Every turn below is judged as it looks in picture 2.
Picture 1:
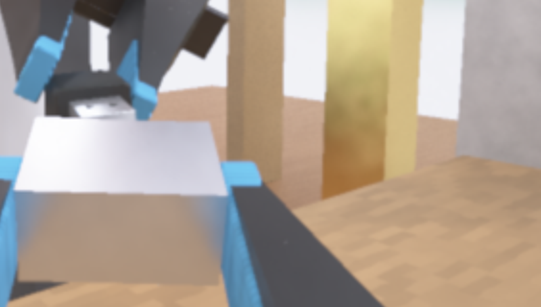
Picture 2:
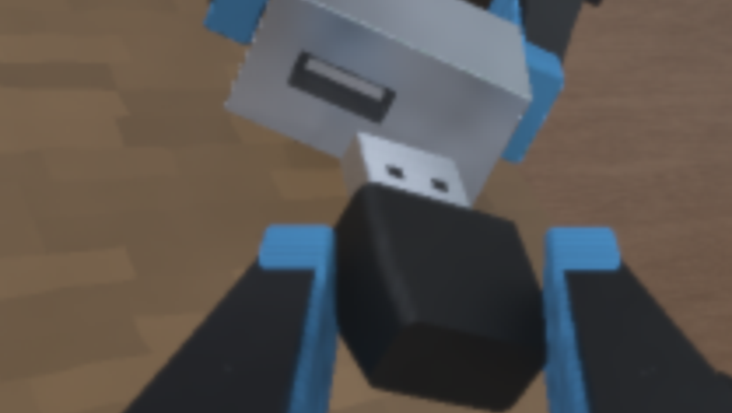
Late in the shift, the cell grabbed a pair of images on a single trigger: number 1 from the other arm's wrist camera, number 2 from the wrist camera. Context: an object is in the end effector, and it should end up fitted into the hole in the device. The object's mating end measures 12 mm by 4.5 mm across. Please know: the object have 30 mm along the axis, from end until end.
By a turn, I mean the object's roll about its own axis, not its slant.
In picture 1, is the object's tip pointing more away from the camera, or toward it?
Toward
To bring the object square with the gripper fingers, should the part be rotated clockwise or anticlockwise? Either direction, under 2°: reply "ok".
Anticlockwise
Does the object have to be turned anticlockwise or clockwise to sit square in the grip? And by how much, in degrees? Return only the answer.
29° anticlockwise
